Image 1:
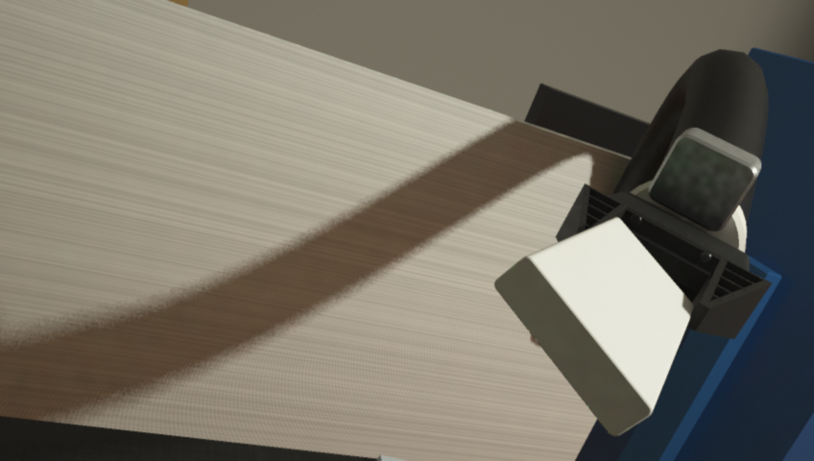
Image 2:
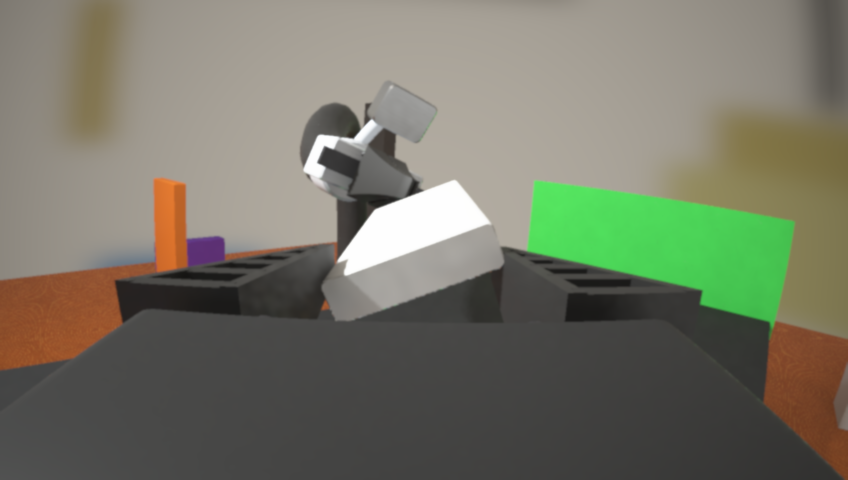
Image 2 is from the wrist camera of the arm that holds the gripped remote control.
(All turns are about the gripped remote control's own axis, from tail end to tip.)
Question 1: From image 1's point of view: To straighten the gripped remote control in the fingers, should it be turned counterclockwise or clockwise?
counterclockwise
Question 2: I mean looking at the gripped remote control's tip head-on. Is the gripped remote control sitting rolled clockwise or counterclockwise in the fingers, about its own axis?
clockwise
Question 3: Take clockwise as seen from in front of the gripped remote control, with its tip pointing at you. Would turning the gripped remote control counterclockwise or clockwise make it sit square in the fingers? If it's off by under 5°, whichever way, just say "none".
counterclockwise
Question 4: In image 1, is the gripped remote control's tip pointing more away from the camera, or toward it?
toward
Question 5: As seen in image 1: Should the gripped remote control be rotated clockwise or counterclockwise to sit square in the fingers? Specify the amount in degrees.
counterclockwise, 21°
